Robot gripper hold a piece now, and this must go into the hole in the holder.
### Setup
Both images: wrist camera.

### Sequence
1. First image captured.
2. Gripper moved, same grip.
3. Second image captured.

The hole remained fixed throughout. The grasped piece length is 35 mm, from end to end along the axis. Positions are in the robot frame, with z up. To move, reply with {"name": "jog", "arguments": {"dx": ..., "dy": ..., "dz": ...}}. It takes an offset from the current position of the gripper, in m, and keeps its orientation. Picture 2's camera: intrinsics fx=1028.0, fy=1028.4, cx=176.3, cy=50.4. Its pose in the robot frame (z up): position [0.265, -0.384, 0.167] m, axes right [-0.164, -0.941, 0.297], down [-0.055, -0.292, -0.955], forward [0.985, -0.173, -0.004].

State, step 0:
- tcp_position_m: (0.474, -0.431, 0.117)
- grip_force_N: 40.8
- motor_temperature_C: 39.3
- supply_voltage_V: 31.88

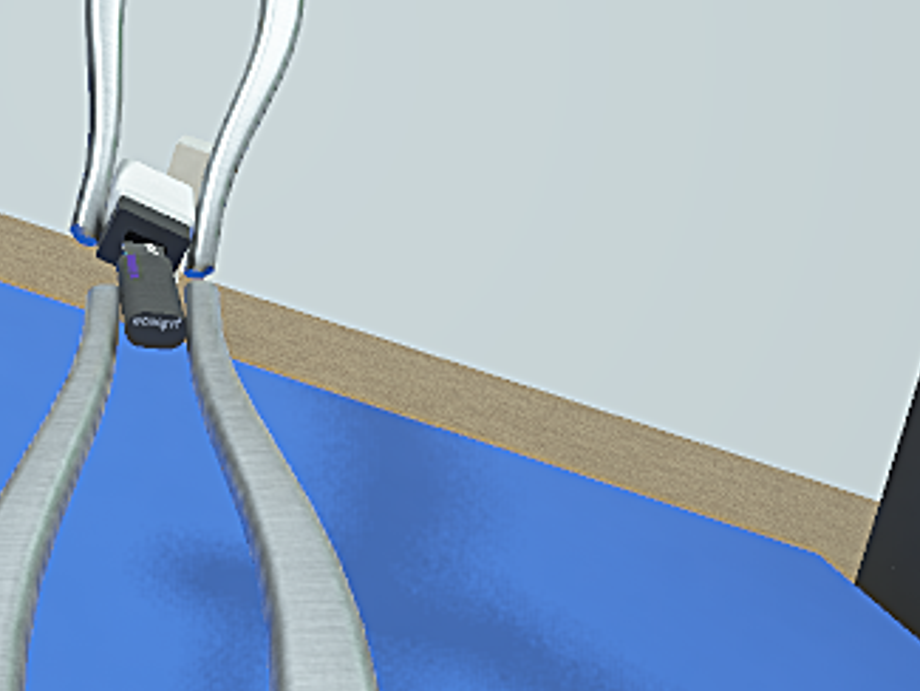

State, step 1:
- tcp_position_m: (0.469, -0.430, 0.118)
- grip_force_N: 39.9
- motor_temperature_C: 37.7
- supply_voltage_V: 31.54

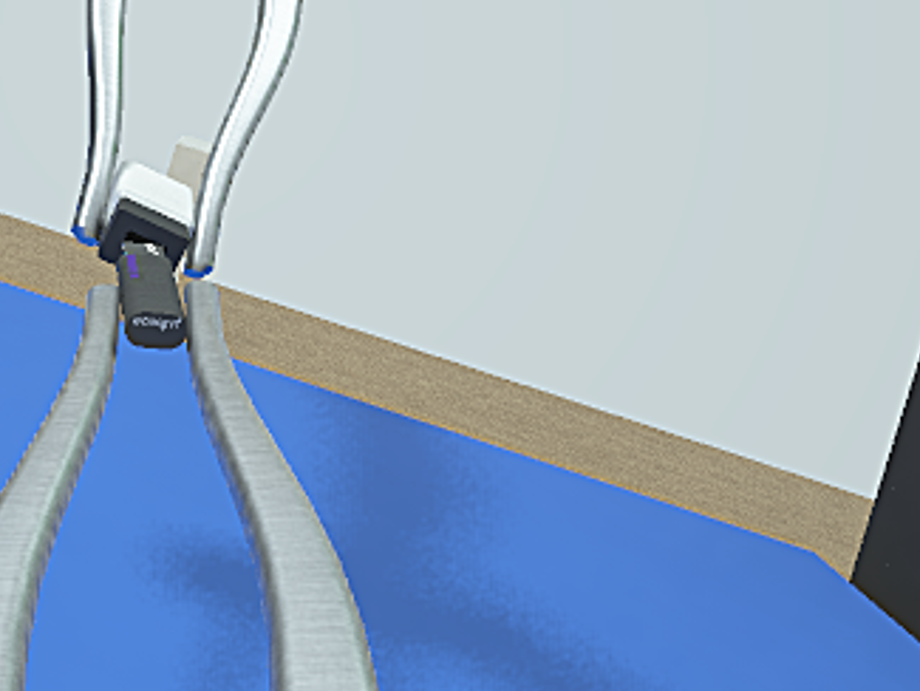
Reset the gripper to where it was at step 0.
{"name": "jog", "arguments": {"dx": 0.005, "dy": -0.001, "dz": -0.001}}
